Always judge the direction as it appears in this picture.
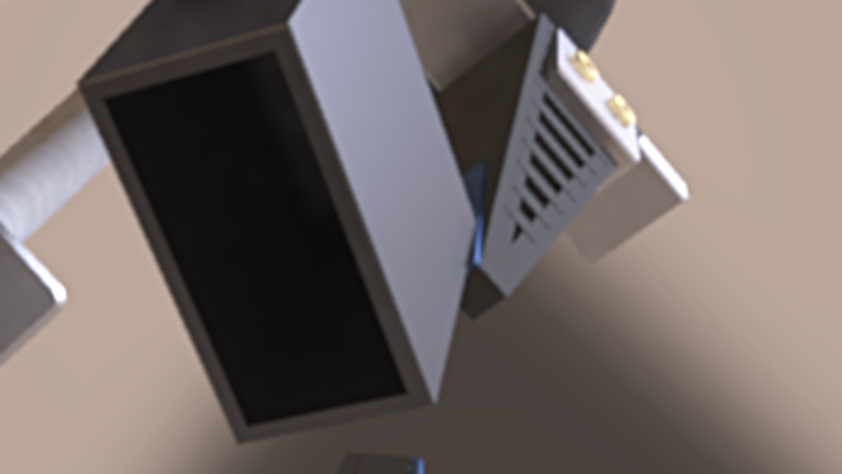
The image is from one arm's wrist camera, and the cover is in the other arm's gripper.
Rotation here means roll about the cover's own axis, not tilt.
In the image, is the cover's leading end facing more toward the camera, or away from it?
toward

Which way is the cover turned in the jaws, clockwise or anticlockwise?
clockwise

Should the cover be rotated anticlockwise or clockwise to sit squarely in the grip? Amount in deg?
22° anticlockwise
